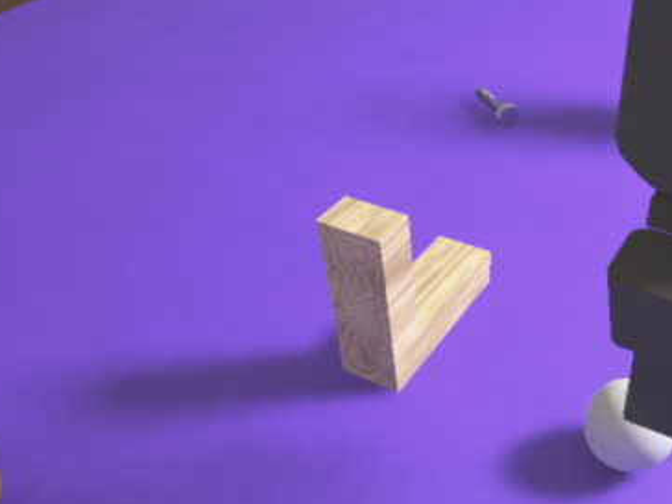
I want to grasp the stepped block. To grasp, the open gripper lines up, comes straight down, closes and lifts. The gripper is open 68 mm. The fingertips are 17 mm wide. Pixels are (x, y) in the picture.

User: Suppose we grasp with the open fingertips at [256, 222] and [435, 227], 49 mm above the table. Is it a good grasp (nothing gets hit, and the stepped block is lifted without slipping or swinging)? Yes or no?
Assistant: No
